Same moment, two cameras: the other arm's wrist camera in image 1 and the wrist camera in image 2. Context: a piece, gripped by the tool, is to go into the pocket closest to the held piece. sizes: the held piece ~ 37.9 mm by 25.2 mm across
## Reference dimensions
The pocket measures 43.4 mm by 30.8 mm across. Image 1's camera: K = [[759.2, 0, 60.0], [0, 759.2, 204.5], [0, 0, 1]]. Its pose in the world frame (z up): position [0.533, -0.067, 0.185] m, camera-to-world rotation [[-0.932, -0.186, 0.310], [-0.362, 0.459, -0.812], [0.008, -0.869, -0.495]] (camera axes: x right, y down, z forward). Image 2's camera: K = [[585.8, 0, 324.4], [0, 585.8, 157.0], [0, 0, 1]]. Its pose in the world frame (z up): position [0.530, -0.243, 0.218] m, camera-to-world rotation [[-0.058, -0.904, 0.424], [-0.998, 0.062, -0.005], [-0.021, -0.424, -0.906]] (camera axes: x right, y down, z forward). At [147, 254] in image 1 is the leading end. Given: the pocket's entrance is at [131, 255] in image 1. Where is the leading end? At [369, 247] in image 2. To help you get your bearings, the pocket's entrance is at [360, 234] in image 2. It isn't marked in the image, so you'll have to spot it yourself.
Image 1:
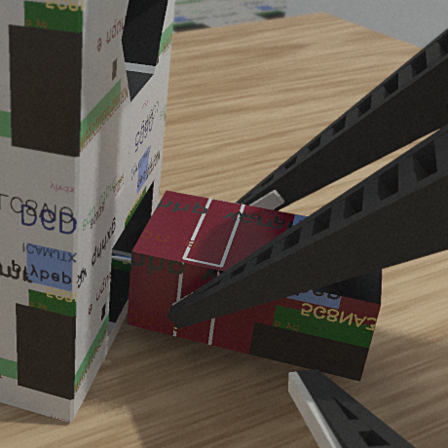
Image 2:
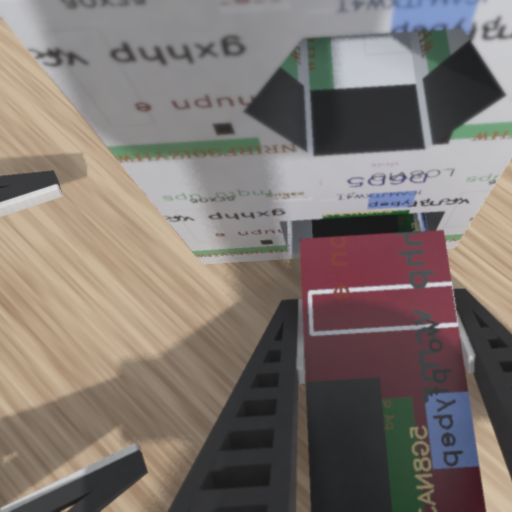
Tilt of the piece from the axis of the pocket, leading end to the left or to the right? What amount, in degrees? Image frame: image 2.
0.0°
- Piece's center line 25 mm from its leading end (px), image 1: [230, 272]
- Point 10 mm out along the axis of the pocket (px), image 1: [164, 262]
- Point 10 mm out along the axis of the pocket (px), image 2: [363, 268]
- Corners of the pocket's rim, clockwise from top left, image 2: [279, 221], [445, 210], [429, 245], [288, 253]
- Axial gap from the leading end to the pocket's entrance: 4.1 mm
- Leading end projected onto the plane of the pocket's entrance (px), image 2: [368, 233]
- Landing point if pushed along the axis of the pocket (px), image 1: [133, 251]
